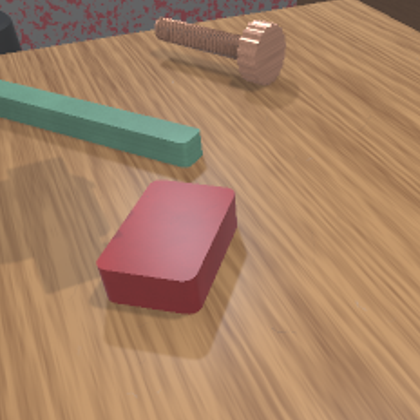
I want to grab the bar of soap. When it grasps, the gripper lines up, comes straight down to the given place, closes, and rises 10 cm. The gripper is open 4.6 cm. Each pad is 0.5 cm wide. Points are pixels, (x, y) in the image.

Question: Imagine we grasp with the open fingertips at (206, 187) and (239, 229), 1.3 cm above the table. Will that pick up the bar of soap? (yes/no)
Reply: no
